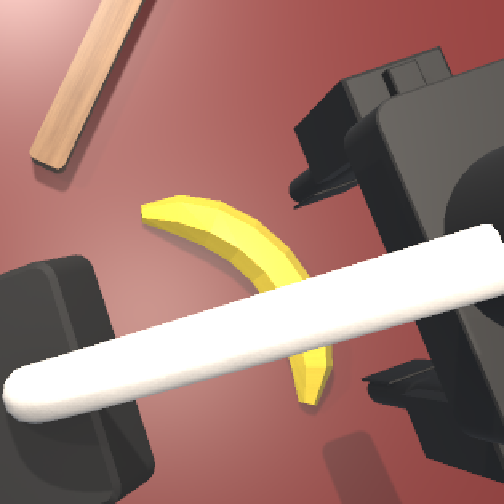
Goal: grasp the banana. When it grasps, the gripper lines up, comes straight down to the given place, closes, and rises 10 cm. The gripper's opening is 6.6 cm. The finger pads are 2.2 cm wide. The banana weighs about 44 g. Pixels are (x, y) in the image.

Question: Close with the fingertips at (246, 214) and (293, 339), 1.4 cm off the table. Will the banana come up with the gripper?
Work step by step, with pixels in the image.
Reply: Way in: a finger hits the banana at (234, 217).
Answer: No.
